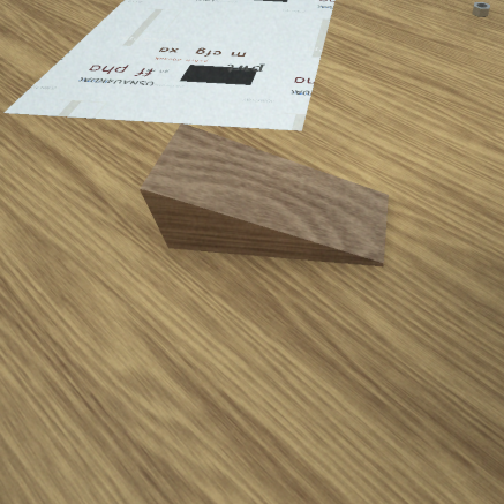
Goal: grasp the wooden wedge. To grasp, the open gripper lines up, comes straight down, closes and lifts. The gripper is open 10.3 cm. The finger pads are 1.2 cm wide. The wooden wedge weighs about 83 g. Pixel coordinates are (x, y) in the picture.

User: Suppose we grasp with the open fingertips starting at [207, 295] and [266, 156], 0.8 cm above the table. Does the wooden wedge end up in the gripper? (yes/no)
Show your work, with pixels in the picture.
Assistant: Way in: clear.
The fingers overlap it by 2.5 cm from their tips.
Width at the pads: 5.1 cm
Once gripped, the pads press on it head-on.
Weight: about 83 g
Center of mass: [252, 201], 0.5 cm horizontally from the middle of where it's gripped
The pads can hold that.
Answer: yes
